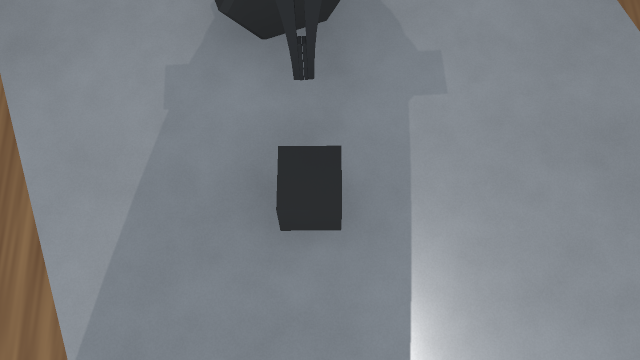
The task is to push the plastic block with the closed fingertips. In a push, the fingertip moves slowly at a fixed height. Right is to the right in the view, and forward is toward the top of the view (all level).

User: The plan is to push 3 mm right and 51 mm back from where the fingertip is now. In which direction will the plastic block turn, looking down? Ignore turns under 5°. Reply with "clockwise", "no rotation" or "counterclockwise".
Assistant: no rotation
